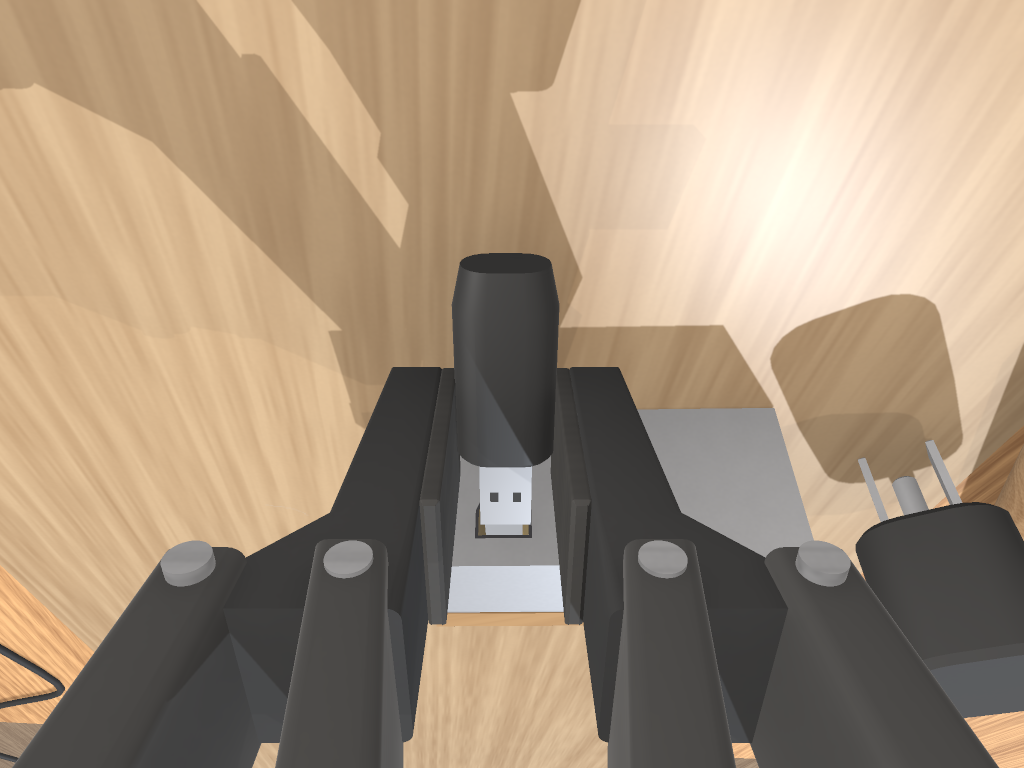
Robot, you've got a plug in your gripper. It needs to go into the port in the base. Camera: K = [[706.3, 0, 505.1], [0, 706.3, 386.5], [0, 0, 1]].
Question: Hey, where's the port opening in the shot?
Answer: [503, 514]
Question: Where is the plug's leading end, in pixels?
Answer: [505, 510]
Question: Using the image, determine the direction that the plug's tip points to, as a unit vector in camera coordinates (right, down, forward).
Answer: [0.00, 0.87, 0.49]
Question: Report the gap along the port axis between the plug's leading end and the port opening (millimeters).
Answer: 3.7 mm
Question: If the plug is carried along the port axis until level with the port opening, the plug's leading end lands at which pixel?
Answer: [506, 521]
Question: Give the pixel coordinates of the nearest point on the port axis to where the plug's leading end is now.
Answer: [502, 503]
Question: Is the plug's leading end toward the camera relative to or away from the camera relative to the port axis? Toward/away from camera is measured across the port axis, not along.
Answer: toward
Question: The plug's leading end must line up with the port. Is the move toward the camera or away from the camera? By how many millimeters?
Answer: away, 1.4 mm
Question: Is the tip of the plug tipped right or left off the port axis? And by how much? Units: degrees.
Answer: left, 2 deg
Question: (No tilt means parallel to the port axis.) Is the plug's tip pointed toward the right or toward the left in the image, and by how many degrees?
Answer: Toward the left, 2°
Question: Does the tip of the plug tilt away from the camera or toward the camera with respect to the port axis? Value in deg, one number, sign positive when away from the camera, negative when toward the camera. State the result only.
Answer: -22
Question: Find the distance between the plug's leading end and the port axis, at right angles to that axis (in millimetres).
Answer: 1.5 mm
